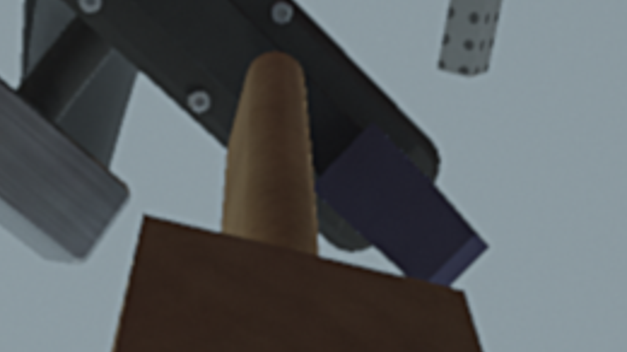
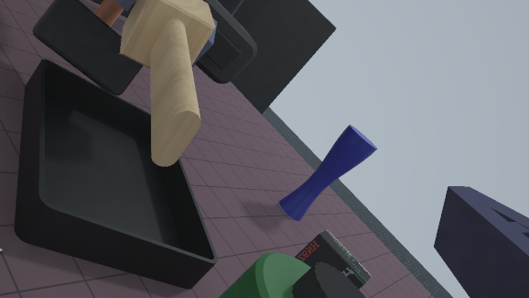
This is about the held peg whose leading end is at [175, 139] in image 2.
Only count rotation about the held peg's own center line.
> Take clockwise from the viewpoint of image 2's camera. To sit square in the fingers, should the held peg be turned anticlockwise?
No
